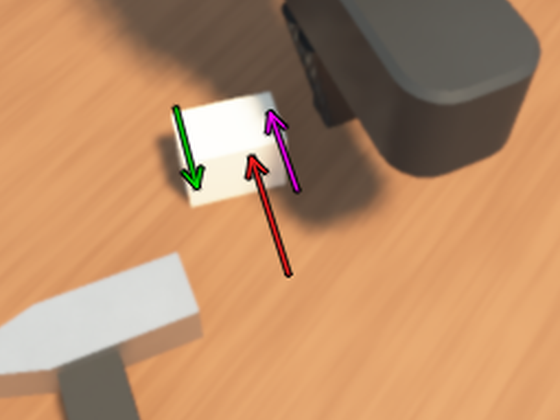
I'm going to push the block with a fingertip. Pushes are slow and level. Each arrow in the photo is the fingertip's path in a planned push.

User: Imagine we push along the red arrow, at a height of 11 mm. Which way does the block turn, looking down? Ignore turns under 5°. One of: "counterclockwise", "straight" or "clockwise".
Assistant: counterclockwise
